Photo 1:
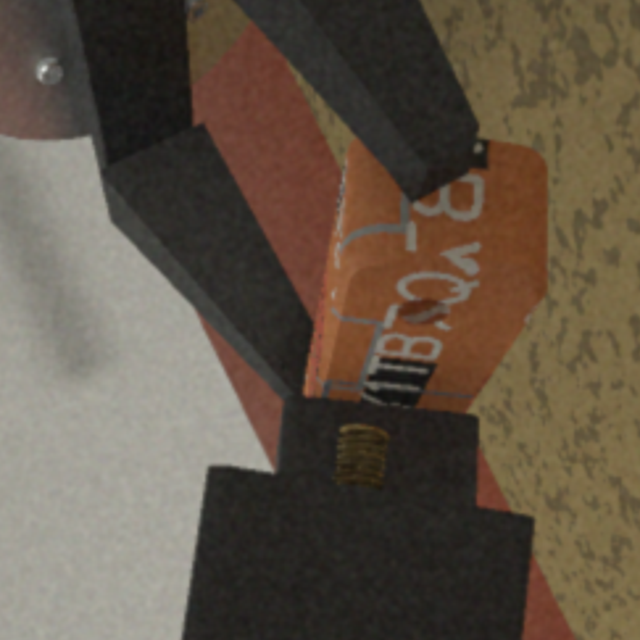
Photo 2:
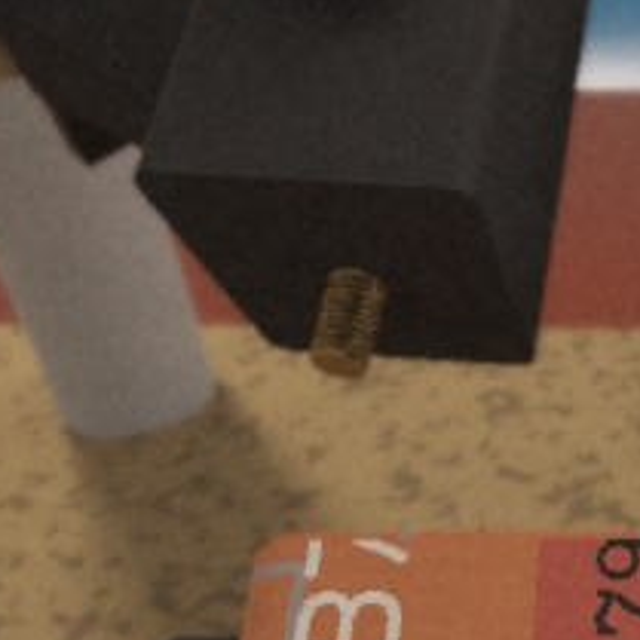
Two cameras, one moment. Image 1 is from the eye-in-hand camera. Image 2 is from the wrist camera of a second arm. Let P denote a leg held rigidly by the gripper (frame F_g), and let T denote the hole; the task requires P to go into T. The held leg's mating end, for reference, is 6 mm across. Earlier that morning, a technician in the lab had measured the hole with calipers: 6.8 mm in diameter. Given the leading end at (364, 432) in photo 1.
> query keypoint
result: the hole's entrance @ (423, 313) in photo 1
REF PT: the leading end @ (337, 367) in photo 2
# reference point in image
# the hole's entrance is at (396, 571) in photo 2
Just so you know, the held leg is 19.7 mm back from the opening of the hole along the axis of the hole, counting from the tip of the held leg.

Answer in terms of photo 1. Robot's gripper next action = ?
Tilt the leg's tail end 4.5 degrees to the right and 4.9 degrees nearer to the camera, pivoting on its leading end. Shift the leg 6.6 mm to the right and 7.4 mm further from the camera. Then guide it straight in.
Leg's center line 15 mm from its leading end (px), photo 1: (348, 558)
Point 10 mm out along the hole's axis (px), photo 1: (421, 384)
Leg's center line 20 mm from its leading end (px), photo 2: (376, 207)
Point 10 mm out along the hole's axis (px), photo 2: (407, 483)
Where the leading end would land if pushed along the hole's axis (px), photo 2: (309, 543)
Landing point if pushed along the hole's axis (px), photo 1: (372, 280)
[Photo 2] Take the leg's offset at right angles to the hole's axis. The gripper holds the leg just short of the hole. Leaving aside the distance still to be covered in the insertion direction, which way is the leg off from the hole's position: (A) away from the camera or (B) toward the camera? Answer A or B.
B
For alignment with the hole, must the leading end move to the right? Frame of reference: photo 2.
Yes
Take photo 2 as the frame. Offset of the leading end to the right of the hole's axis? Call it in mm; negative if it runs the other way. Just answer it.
-8.4
